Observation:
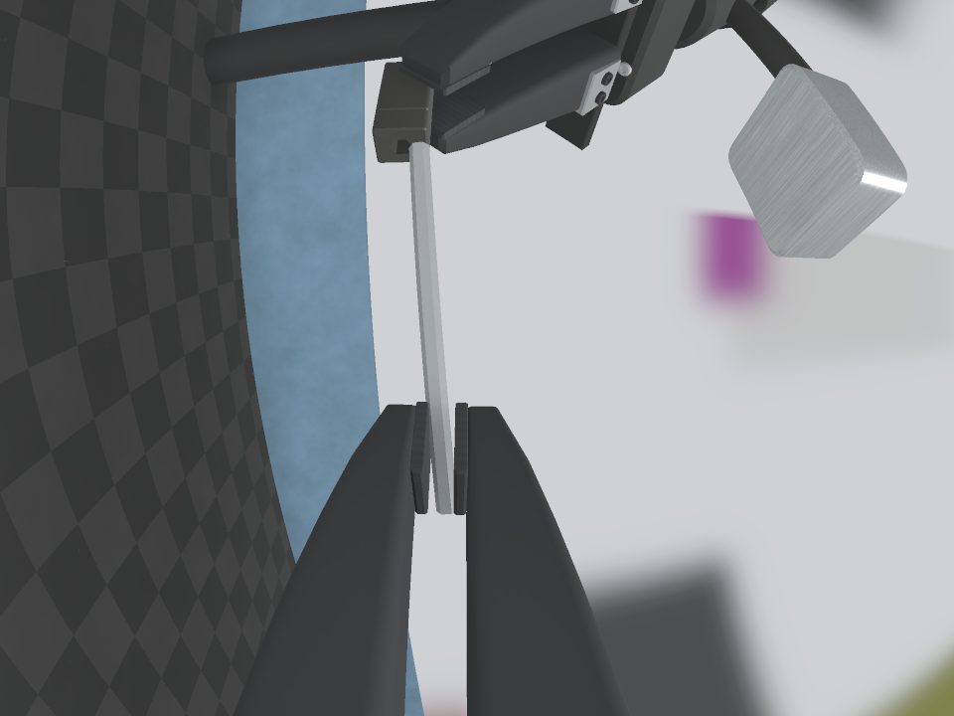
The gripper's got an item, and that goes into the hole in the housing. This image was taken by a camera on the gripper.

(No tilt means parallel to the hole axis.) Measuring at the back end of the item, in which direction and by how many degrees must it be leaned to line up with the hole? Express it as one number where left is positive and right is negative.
+7°

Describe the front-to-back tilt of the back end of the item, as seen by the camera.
Leaning away from the camera

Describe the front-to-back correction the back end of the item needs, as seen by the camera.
Leaning toward the camera

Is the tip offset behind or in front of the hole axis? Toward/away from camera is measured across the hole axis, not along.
in front

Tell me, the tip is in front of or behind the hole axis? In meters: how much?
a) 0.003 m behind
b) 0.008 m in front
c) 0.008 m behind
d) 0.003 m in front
d
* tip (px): [419, 145]
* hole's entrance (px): [401, 146]
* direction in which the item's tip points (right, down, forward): [-0.09, -1.00, 0.05]
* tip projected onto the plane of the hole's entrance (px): [419, 138]
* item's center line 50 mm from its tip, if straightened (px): [404, 397]
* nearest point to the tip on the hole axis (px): [400, 153]
